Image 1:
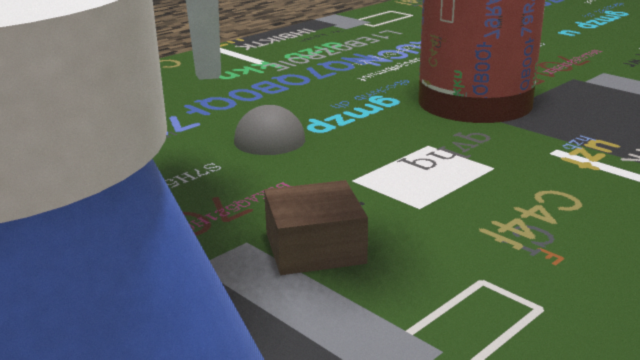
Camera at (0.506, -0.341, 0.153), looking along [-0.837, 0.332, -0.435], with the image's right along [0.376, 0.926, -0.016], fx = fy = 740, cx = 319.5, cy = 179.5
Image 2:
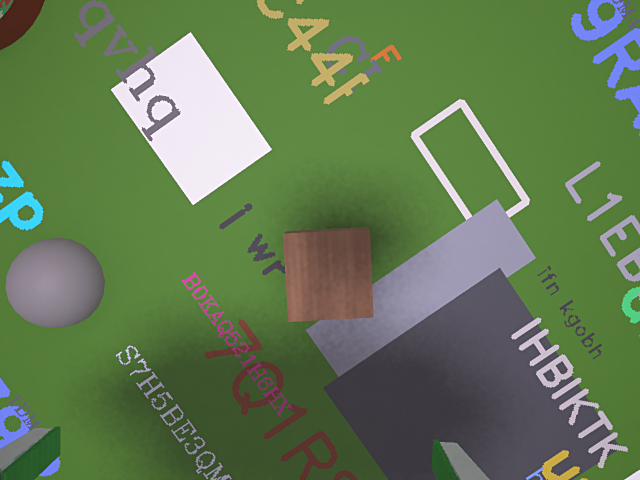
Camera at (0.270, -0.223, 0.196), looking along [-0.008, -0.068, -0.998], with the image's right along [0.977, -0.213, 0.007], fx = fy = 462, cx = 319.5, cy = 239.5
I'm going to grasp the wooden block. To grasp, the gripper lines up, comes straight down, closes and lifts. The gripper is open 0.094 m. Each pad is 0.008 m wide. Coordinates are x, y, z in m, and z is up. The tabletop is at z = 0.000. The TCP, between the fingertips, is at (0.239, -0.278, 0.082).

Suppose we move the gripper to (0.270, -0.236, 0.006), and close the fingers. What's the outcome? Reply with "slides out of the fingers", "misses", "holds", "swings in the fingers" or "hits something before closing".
holds

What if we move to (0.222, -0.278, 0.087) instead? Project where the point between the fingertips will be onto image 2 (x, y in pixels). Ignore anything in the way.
(173, 472)

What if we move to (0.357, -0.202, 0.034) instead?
(551, 92)

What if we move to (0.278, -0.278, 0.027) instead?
(371, 348)

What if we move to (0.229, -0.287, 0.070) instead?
(225, 462)
